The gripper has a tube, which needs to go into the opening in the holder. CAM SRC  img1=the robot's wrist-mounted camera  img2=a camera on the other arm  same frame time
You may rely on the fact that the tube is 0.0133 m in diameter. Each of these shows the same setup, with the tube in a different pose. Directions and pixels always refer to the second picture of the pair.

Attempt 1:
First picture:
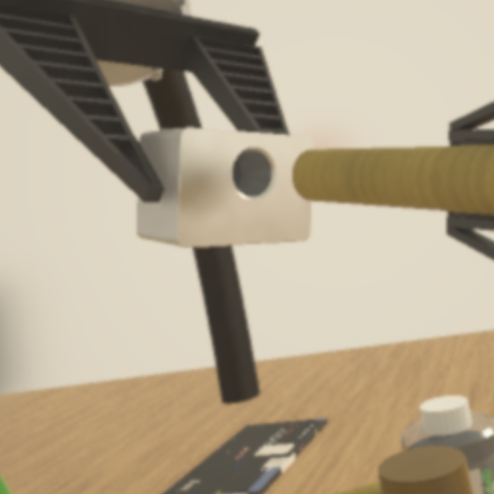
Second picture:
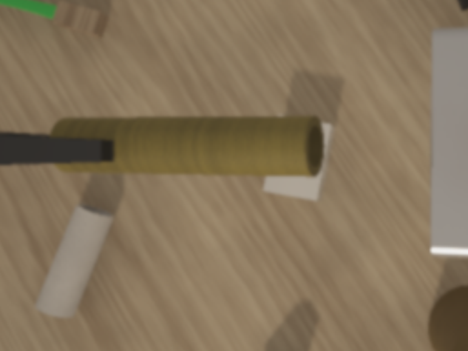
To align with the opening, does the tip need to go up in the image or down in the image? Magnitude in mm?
0.0 mm
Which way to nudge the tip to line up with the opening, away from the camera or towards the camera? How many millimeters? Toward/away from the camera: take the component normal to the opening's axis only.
0.0 mm
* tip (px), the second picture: [315, 146]
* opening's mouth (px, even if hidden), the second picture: [438, 147]
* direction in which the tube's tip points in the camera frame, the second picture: [0.97, 0.00, -0.23]

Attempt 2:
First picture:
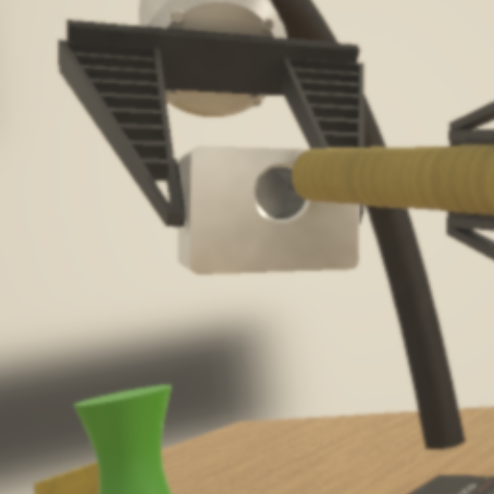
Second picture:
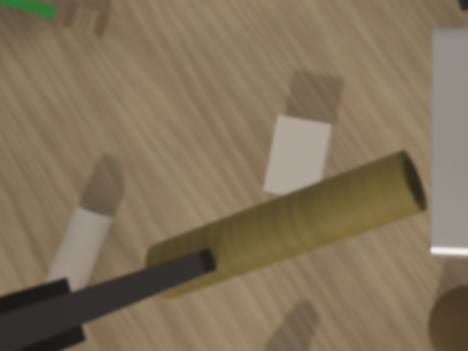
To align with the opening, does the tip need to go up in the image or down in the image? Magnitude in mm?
up, 6.9 mm
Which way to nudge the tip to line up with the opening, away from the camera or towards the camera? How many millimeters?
away, 4.2 mm
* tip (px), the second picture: [413, 180]
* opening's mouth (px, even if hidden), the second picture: [438, 147]
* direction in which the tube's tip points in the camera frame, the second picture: [0.90, -0.35, -0.28]

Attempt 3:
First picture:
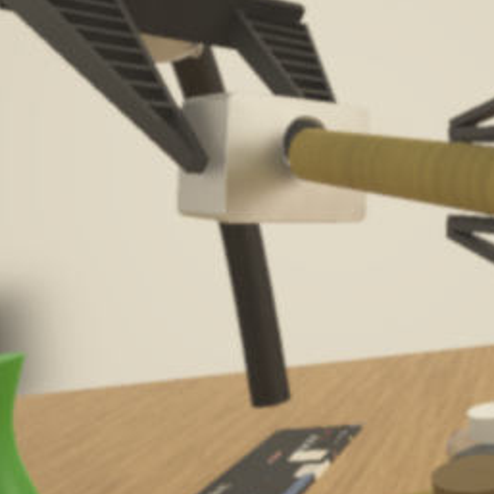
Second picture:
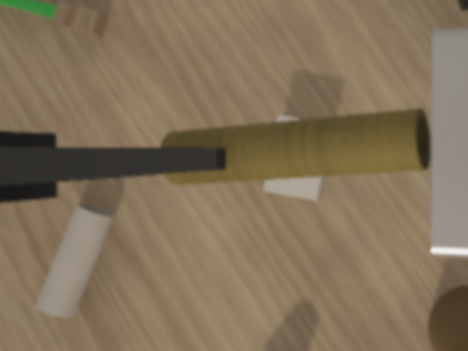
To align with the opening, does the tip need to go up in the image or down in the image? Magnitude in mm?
down, 1.6 mm
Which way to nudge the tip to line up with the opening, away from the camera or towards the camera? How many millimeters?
towards, 2.7 mm
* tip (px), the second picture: [423, 139]
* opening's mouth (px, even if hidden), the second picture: [438, 147]
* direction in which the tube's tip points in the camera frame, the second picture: [0.94, -0.07, -0.32]

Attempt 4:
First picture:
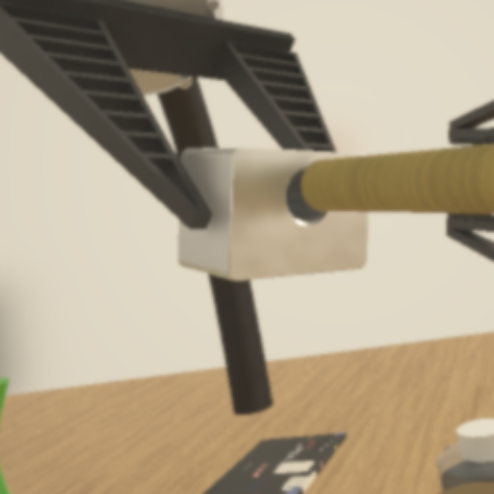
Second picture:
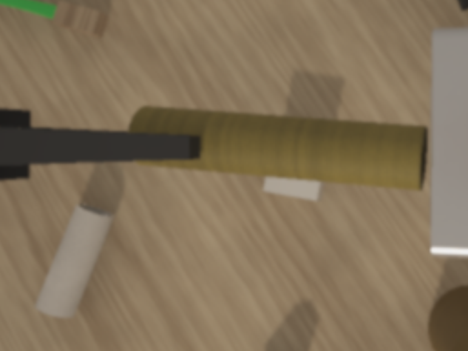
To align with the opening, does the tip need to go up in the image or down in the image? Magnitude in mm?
up, 2.4 mm
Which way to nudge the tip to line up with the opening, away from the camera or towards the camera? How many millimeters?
away, 2.9 mm
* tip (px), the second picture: [423, 158]
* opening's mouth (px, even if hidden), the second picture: [438, 147]
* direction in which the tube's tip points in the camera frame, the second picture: [0.98, 0.08, -0.18]
